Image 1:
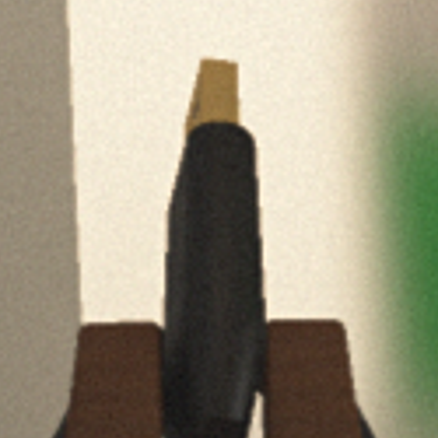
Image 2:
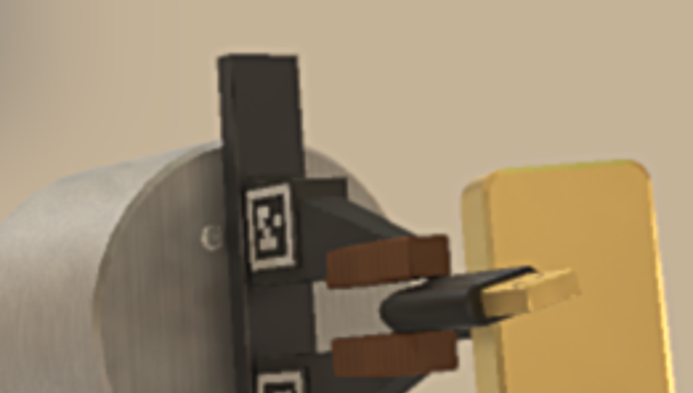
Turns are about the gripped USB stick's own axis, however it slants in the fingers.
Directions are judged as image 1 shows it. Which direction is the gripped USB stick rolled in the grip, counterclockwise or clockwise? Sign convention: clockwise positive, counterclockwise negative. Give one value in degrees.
11
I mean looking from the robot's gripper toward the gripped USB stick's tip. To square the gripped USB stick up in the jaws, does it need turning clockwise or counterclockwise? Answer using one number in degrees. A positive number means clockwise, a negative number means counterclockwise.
-11
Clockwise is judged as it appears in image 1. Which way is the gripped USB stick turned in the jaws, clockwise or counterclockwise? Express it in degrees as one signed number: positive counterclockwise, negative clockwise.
-11
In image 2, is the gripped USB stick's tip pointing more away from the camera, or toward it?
Toward
